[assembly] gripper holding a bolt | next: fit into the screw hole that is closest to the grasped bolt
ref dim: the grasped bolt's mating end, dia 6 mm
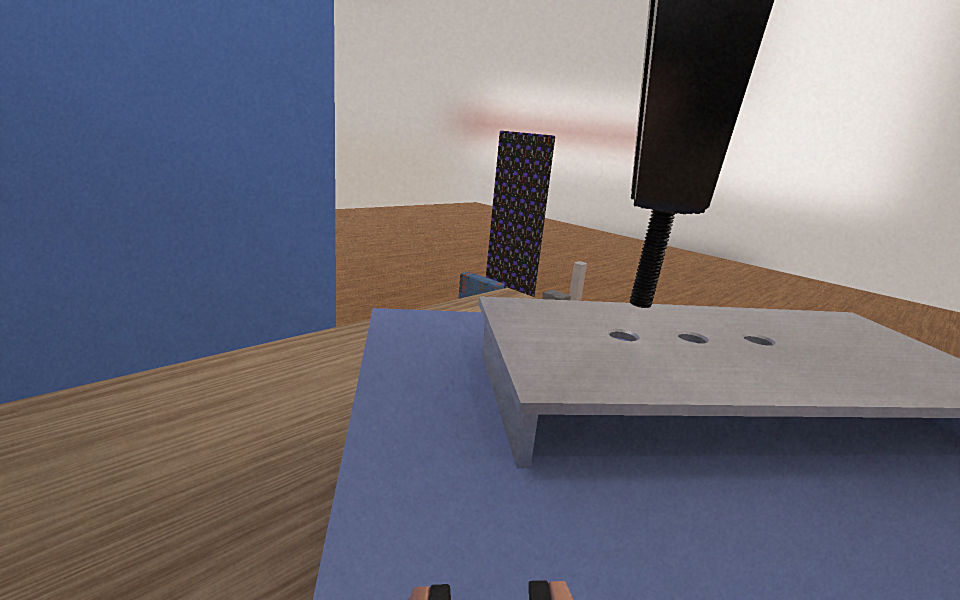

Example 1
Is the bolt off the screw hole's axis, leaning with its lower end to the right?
no

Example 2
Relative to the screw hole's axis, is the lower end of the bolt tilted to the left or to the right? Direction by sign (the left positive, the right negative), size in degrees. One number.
+2

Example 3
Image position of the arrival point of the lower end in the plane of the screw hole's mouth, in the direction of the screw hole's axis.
(633, 337)

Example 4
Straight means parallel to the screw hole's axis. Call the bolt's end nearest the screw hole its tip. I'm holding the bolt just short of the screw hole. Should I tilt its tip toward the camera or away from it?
Toward the camera.

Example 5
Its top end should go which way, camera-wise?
Away from the camera.

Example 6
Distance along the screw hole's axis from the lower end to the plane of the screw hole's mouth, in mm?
10 mm

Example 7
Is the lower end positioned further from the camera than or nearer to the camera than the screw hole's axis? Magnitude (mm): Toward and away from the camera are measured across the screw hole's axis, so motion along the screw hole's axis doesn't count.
0 mm

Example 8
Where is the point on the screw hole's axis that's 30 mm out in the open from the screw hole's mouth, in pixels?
(644, 226)

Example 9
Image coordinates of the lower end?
(640, 304)

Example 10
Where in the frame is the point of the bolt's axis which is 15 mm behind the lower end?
(653, 249)

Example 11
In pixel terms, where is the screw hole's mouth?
(623, 334)
